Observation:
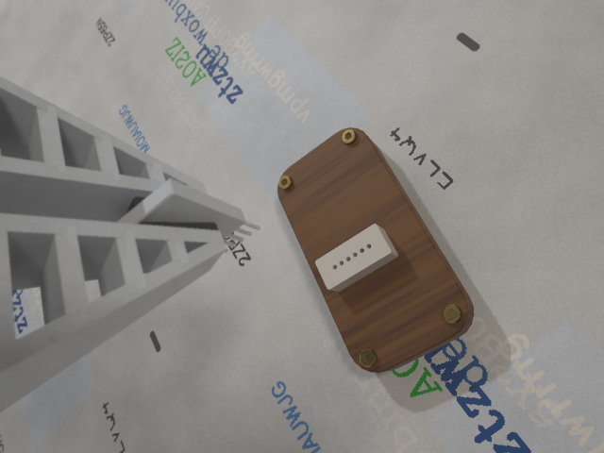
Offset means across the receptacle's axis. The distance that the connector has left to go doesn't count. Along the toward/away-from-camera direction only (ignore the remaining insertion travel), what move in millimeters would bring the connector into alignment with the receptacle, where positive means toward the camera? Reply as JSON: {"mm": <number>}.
{"mm": 9.2}
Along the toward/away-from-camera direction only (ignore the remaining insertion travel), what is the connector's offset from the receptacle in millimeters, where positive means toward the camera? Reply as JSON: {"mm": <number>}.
{"mm": -9.2}
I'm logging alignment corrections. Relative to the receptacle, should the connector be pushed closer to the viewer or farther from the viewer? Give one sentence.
It should be pushed closer to the viewer.
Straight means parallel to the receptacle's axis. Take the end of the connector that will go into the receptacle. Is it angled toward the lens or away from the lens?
Toward the lens
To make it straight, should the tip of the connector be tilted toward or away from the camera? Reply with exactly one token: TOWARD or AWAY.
AWAY
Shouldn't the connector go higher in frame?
Yes
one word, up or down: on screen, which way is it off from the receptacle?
down
